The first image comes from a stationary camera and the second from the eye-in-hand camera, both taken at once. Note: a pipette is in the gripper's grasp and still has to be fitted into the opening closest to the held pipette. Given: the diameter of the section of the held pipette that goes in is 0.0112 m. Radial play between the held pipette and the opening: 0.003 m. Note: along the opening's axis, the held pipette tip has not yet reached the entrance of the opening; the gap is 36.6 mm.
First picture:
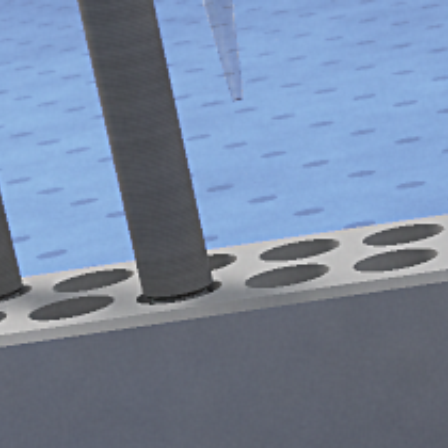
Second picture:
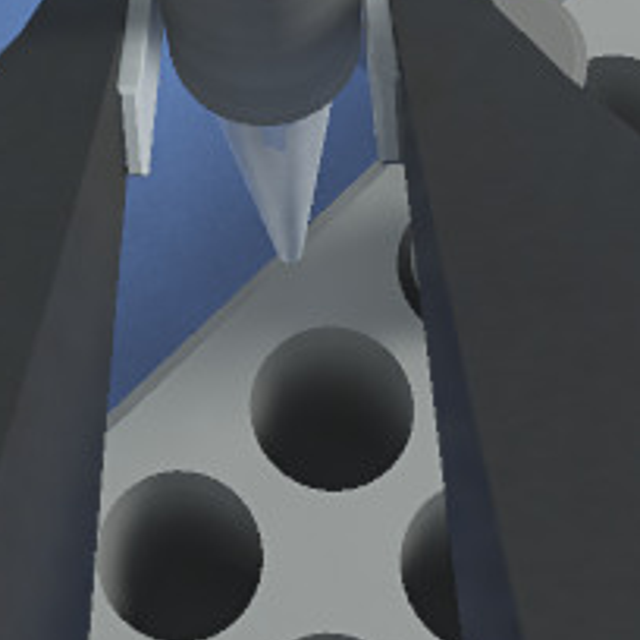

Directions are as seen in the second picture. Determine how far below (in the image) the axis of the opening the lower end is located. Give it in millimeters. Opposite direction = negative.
-5.6

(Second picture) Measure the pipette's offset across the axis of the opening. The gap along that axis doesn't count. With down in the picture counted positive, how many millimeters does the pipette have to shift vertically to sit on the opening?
5.6 mm

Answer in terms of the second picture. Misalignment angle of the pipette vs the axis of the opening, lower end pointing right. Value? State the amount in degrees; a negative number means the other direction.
0
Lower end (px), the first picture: (237, 99)
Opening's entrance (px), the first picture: (287, 275)
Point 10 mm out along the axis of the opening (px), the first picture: (277, 226)
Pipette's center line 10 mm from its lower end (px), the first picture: (227, 47)
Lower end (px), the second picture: (289, 251)
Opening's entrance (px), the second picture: (331, 407)
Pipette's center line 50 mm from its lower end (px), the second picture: (266, 48)
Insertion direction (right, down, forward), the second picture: [0.12, 0.47, 0.88]
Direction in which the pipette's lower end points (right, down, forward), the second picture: [0.12, 0.47, 0.88]
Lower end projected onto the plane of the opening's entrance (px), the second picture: (302, 355)
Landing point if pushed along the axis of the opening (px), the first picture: (275, 284)
